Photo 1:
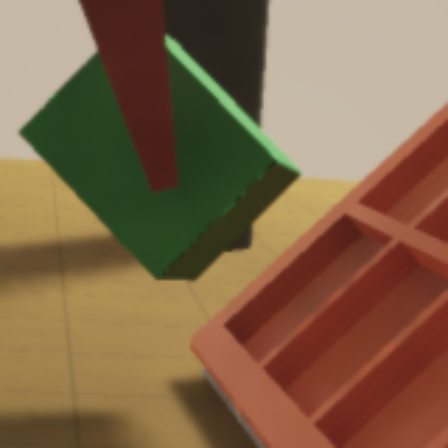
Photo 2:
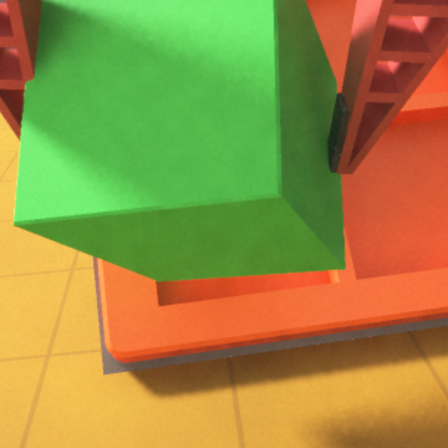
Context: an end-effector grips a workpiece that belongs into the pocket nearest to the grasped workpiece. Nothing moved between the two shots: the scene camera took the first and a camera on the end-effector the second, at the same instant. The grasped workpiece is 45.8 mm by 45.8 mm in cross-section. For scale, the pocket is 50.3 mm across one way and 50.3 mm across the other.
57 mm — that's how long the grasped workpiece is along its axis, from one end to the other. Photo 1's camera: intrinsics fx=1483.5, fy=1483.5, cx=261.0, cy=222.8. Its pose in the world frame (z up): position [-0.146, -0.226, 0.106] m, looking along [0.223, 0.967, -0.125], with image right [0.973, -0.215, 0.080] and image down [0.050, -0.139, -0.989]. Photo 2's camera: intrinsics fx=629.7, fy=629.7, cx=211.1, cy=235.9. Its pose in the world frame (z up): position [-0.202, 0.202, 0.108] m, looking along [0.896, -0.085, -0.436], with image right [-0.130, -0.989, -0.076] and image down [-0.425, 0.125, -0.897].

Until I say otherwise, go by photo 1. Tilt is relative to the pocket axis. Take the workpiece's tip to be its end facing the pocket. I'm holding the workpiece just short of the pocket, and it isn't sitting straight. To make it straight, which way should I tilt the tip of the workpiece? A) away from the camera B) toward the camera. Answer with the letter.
A
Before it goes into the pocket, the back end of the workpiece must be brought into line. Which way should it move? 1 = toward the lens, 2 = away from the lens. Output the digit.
1
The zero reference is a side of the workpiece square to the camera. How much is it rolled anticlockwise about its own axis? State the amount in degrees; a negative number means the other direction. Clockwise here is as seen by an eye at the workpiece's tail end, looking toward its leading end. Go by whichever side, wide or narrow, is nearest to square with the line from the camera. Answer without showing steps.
-6
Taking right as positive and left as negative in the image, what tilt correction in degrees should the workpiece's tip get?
-2°
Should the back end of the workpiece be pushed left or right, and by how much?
Right, 2°
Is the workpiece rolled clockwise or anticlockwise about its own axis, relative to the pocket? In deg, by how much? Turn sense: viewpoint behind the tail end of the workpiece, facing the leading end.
9° clockwise
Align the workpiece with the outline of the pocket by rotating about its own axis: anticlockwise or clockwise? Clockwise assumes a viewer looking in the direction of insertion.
Anticlockwise
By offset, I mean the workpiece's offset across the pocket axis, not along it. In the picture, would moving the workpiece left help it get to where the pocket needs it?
No
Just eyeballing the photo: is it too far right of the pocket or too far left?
It's too far left.
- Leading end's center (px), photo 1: (233, 224)
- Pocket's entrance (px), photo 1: (304, 283)
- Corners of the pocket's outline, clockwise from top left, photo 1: (222, 325), (344, 213), (394, 237), (257, 363)
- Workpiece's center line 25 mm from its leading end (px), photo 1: (173, 162)
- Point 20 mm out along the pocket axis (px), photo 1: (259, 233)
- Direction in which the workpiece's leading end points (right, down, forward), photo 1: [0.68, 0.71, -0.16]
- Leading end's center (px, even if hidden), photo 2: (246, 183)
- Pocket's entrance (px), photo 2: (235, 209)
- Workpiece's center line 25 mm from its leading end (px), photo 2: (210, 146)
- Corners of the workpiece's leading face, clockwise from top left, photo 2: (165, 112), (335, 84), (344, 268), (161, 279)
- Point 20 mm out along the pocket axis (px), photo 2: (241, 180)
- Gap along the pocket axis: 27 mm
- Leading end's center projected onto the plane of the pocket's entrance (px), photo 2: (238, 221)
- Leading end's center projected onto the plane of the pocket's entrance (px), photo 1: (294, 292)
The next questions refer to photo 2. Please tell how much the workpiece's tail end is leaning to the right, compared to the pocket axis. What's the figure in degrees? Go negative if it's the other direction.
-22
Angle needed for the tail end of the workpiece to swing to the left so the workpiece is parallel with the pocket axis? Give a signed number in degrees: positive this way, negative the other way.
-22
